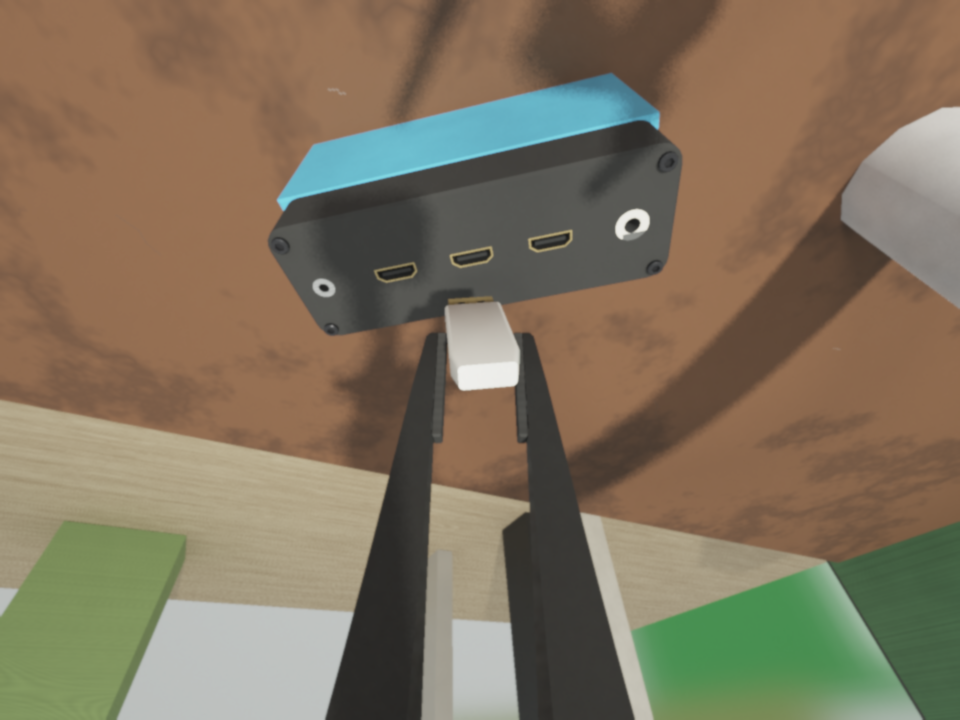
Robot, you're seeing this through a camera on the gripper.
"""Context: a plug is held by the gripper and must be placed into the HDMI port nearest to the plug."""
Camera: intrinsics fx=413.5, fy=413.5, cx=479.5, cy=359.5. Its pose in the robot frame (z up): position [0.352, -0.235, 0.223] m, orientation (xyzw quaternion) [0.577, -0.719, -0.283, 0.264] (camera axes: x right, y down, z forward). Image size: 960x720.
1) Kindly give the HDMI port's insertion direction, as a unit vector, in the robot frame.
[0.00, 0.00, -1.00]
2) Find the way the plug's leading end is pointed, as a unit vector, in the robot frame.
[-0.26, 0.11, -0.96]
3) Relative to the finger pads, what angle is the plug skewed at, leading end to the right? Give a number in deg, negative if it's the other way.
-6
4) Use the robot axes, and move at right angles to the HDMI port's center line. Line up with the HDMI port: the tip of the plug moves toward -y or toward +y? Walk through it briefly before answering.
Move to the right ≈ 1.7 mm, along [-0.15, -0.99, 0.00]
Move away from the viewer ≈ 0.4 mm, along [-0.99, 0.15, 0.00]
y: 1.7 × -0.99 + 0.4 × 0.15 = -1.6 mm
Final answer: -y
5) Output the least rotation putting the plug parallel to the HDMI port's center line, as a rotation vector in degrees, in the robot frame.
[-7, -15, 0]
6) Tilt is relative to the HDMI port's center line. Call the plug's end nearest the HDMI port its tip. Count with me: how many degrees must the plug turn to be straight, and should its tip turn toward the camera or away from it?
16 degrees, toward the camera.
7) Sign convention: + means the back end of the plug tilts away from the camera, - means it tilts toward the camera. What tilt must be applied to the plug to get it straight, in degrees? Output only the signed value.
+16
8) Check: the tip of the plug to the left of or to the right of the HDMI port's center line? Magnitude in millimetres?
Left, 1.7 mm
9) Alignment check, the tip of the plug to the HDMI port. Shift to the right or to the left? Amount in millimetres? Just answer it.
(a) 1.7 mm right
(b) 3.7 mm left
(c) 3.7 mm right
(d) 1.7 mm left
a
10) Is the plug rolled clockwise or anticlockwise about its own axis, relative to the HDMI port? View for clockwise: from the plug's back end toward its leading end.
Clockwise
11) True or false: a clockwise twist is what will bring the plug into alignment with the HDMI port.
False
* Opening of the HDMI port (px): [472, 257]
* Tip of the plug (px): [470, 304]
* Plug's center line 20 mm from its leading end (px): [476, 330]
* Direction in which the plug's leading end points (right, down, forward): [-0.11, -0.49, 0.87]
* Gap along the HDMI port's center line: 28.1 mm
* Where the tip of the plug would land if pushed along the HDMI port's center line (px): [467, 257]
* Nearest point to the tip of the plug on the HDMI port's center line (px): [475, 304]
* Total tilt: 16°
